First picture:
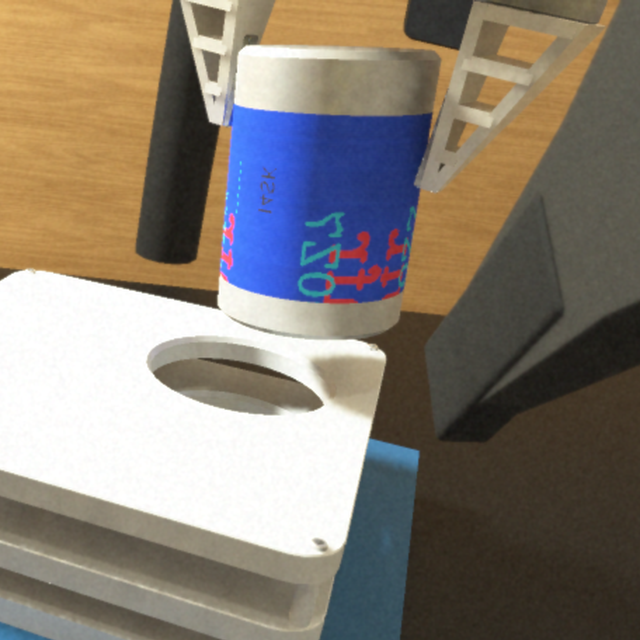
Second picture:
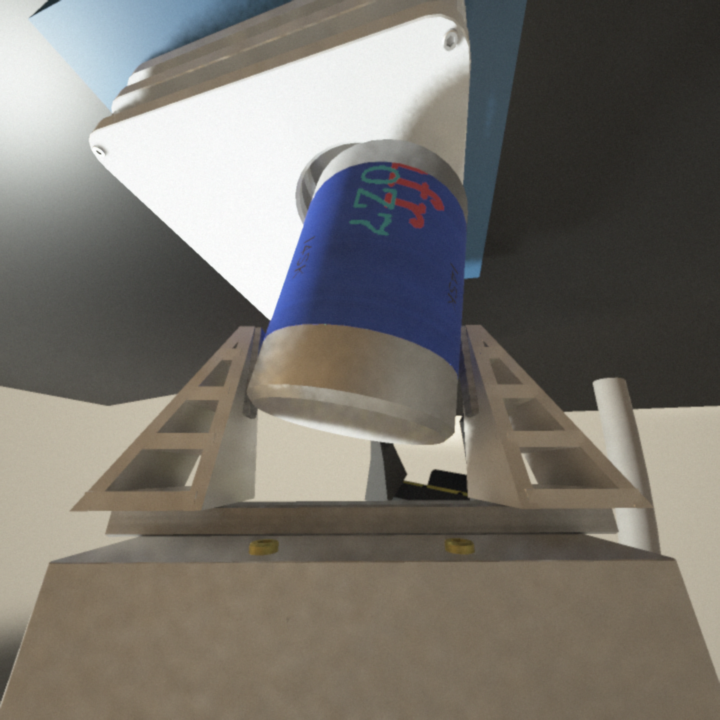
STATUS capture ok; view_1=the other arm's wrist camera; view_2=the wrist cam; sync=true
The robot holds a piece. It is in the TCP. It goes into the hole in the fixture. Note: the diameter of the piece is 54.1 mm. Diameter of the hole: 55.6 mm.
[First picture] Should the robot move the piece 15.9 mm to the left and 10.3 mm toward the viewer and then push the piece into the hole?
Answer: Not yet. Swing the piece's rear end 5.3° to the right, pivoting on its leading end. Then make that move, and guide it straight in.
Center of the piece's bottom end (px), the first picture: (306, 314)
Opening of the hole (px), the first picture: (240, 371)
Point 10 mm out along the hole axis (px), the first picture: (246, 342)
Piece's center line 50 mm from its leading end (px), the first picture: (326, 146)
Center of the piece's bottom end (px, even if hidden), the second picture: (389, 216)
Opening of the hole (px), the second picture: (362, 213)
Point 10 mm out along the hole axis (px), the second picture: (360, 230)
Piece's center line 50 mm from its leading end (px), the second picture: (365, 338)
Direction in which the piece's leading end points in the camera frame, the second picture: [0.18, -0.91, 0.36]
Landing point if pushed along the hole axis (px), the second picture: (391, 181)
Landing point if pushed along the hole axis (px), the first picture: (293, 369)
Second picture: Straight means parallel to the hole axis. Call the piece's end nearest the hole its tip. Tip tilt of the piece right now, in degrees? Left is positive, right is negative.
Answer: -5.7°
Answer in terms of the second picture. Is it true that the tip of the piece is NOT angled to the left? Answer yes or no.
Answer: yes
